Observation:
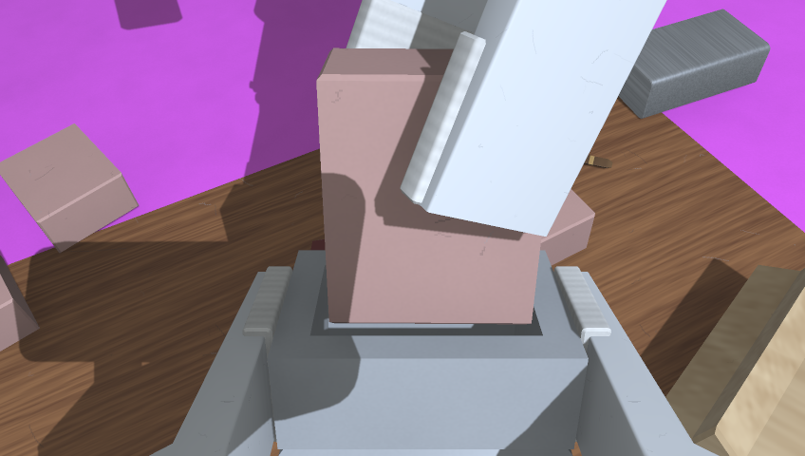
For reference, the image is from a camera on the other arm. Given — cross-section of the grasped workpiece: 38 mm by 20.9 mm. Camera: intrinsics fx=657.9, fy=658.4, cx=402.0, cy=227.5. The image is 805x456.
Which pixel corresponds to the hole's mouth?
(424, 297)

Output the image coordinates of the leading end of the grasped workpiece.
(428, 295)

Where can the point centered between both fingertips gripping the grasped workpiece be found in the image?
(424, 169)

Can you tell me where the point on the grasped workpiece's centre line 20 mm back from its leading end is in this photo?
(430, 206)

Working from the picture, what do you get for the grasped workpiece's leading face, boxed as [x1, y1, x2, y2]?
[334, 270, 526, 324]

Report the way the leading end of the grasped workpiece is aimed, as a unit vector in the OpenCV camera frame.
[-0.01, 0.89, 0.45]

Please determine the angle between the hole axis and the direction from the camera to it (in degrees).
57

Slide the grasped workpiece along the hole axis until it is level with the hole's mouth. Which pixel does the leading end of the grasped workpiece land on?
(428, 297)

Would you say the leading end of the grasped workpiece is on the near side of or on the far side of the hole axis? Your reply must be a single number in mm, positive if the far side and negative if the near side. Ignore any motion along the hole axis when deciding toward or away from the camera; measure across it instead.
0.1

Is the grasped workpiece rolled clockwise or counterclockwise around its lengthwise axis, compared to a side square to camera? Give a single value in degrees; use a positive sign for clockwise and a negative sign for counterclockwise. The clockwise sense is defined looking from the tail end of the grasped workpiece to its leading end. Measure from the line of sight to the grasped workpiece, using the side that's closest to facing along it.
-3

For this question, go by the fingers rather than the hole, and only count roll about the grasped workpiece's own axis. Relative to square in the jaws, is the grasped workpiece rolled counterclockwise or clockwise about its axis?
clockwise

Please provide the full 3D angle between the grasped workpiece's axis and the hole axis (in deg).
0
